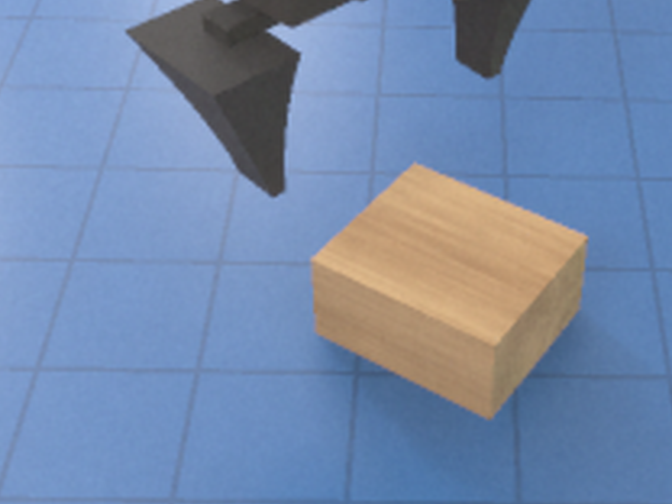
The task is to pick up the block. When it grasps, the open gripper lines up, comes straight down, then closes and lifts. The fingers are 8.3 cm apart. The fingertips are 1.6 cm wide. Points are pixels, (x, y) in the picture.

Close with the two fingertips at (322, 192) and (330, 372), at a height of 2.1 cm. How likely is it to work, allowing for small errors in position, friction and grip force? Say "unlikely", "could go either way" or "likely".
unlikely
